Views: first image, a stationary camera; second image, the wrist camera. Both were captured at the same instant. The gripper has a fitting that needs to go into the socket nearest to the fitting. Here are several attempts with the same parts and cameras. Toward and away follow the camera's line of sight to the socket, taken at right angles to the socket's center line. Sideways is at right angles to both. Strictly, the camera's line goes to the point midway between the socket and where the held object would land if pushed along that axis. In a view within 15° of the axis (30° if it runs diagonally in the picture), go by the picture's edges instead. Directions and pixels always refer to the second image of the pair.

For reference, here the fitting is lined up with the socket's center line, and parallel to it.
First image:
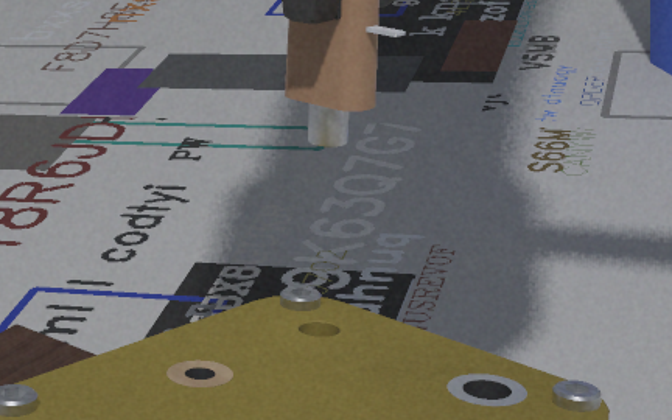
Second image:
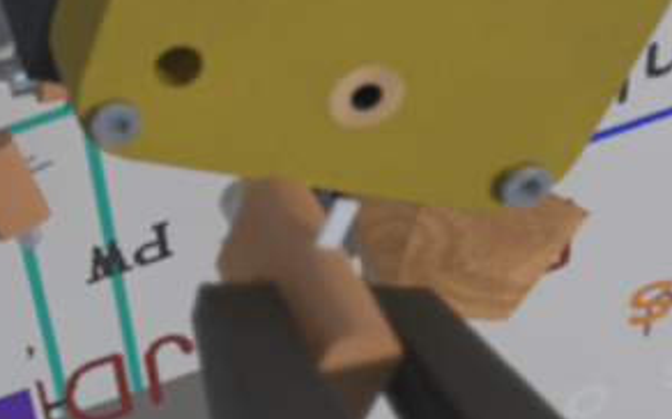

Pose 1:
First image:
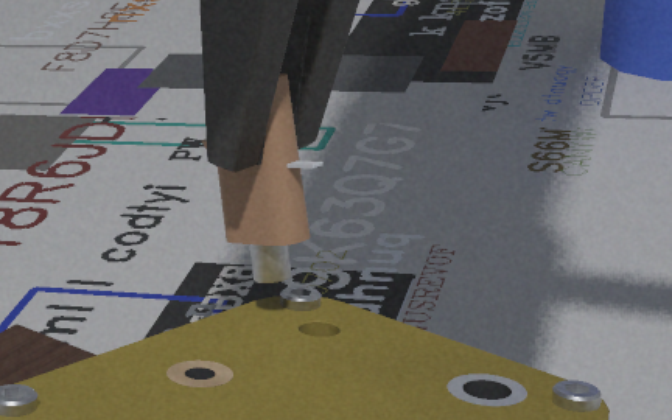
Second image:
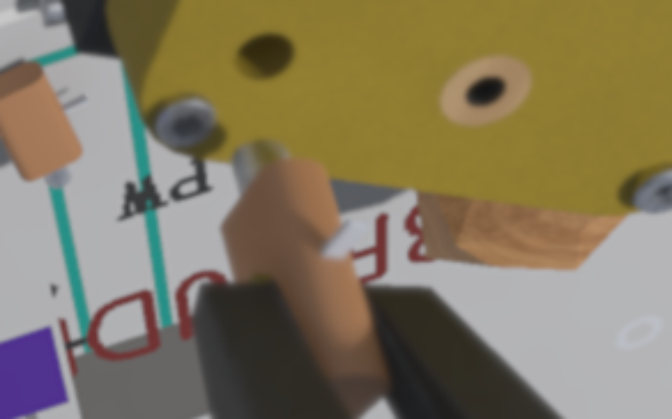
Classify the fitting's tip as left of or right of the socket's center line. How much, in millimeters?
4 mm left
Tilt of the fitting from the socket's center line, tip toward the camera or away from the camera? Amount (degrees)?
9.5 degrees toward
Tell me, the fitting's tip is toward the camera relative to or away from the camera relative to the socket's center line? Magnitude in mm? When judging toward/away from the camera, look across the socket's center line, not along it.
7 mm away
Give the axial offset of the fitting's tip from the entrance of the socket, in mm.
5
